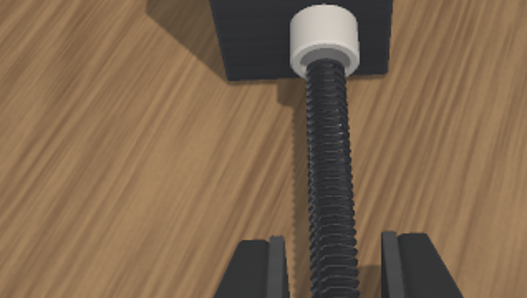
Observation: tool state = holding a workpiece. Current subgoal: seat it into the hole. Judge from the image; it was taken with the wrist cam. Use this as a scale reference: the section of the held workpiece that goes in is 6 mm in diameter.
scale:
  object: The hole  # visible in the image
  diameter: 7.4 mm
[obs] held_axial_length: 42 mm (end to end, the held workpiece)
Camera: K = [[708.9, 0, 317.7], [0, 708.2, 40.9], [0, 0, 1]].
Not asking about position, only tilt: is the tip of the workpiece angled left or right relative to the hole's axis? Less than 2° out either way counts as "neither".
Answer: neither
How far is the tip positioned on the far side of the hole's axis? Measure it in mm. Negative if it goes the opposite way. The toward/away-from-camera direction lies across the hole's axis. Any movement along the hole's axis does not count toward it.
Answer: 1.2
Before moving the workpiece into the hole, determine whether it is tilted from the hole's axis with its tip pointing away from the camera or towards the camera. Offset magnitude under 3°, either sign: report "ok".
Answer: ok
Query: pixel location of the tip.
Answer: (325, 69)
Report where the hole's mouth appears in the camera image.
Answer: (325, 63)
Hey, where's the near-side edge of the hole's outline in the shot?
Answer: (324, 47)
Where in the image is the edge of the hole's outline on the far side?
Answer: (325, 78)
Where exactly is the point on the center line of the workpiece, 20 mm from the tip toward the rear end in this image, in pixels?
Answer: (330, 192)
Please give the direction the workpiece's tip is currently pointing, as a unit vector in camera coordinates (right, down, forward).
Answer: [-0.03, -0.78, 0.63]
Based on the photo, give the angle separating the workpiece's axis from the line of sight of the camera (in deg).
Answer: 53
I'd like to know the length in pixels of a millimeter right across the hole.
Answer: 6.8
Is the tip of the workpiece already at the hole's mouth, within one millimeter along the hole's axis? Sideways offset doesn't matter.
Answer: yes
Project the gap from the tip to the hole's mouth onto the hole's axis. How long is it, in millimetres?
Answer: 0.1 mm
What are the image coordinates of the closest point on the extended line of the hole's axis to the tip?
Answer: (325, 64)
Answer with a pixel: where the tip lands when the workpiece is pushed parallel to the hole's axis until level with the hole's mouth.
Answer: (325, 68)
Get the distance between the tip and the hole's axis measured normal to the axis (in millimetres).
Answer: 1.2
